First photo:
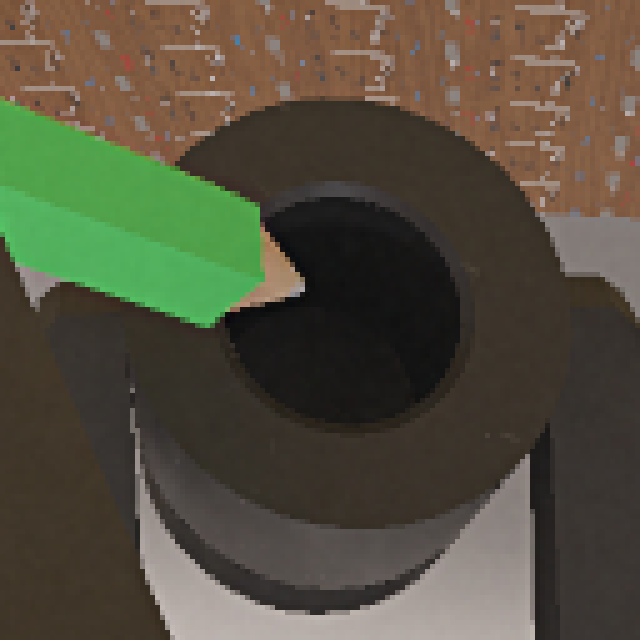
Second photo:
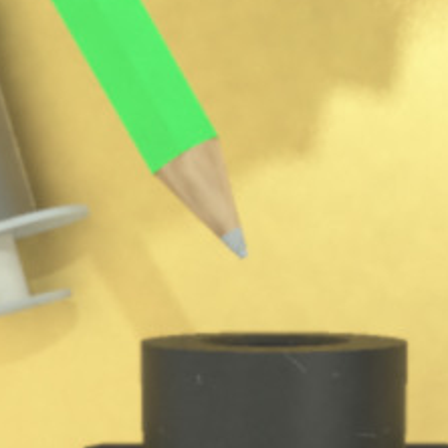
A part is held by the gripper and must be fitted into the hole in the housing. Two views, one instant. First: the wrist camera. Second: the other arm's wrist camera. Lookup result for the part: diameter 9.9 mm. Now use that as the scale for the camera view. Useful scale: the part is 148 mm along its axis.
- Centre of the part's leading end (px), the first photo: (298, 286)
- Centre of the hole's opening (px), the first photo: (341, 306)
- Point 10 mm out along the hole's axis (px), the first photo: (349, 278)
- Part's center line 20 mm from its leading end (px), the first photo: (147, 231)
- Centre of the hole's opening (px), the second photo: (274, 340)
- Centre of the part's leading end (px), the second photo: (244, 257)
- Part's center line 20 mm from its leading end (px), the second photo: (155, 102)
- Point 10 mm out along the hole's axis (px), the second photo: (273, 254)
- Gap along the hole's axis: 9.7 mm
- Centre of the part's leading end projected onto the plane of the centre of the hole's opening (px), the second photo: (244, 340)
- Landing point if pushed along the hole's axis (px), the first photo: (293, 313)
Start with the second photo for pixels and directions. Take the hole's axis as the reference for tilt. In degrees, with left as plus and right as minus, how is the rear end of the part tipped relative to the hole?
+30°
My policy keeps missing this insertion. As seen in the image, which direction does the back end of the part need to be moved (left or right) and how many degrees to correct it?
Right, 30 degrees
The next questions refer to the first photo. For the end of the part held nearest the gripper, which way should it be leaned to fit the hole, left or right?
right
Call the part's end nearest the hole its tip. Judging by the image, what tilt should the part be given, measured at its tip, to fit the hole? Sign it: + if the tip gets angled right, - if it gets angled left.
-30°
